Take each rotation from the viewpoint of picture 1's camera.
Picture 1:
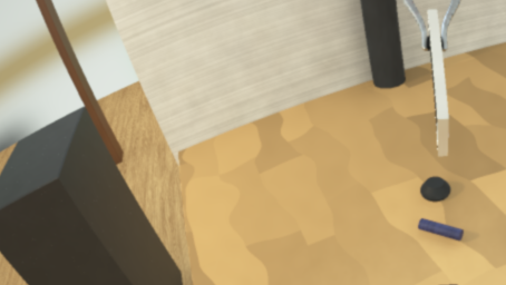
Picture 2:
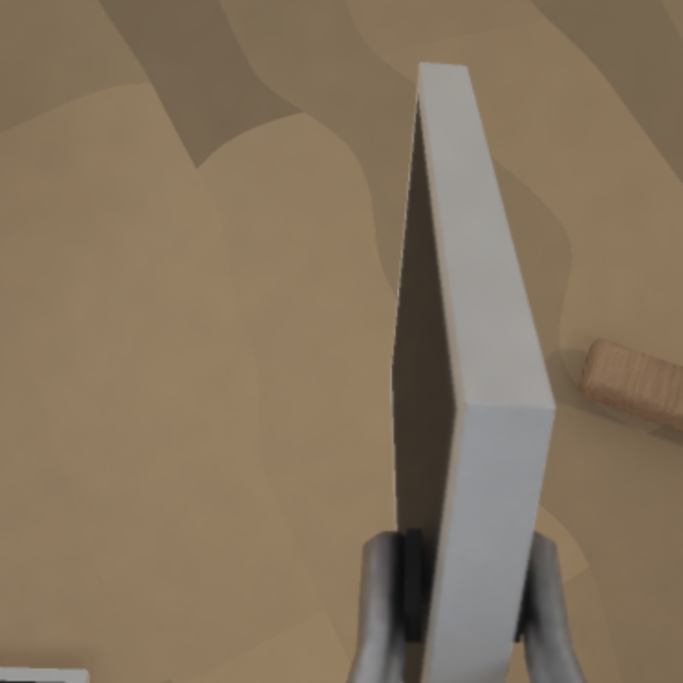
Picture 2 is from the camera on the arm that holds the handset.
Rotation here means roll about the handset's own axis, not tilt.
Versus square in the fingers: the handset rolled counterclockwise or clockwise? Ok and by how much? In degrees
5° counterclockwise

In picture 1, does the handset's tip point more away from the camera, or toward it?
Toward
